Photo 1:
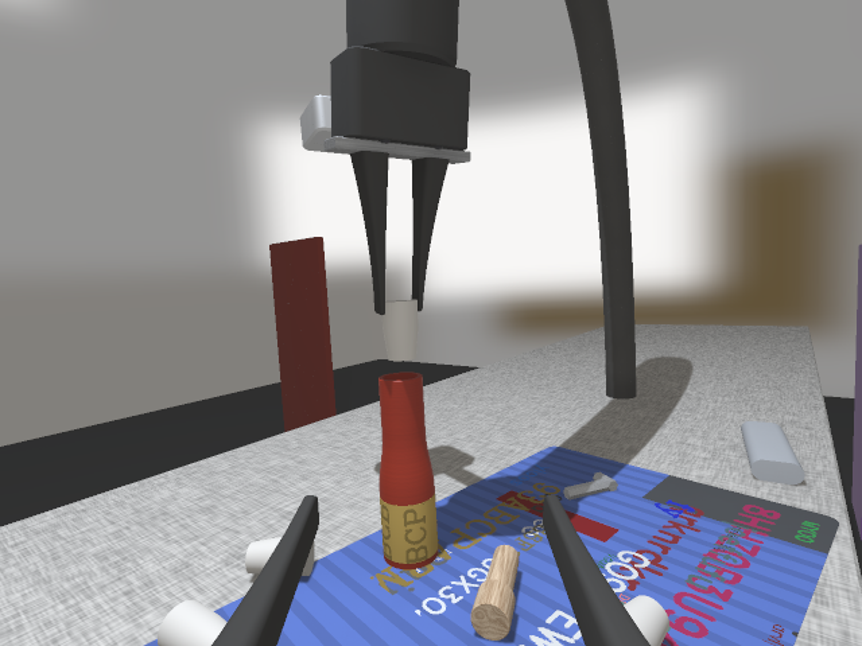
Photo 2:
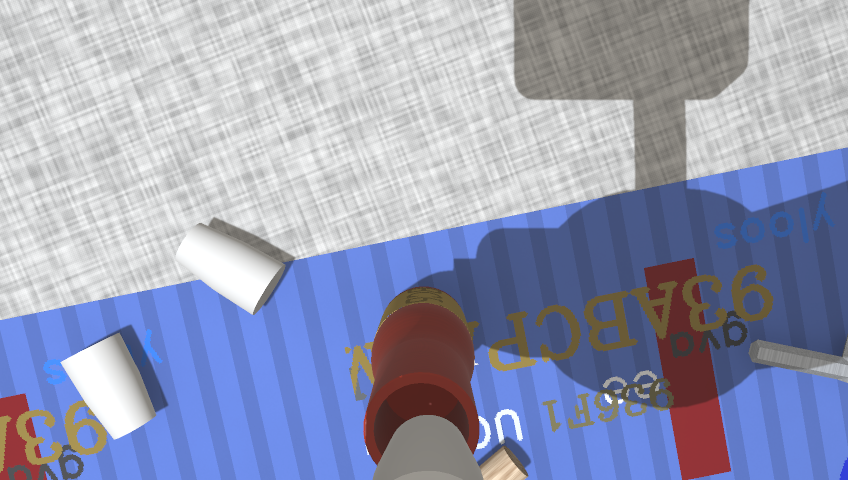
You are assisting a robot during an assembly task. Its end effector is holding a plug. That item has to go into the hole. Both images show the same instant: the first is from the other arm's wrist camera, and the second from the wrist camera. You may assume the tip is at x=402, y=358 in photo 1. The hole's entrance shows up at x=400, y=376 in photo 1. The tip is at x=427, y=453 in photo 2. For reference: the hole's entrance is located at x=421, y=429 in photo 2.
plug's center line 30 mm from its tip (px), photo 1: x=399, y=311
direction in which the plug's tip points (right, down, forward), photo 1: [0.05, 0.99, 0.09]
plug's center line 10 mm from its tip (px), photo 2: x=427, y=471
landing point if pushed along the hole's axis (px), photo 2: x=427, y=434
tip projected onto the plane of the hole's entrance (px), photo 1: x=403, y=376
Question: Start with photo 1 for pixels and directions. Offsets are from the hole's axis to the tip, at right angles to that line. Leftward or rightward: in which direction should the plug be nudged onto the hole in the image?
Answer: Leftward
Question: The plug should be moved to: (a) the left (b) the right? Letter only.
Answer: a
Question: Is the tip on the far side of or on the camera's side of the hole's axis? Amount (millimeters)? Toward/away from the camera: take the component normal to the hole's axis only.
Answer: camera's side, 0.4 mm
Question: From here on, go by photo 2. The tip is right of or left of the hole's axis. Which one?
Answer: right
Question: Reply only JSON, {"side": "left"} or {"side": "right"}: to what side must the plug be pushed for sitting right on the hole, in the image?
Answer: {"side": "left"}
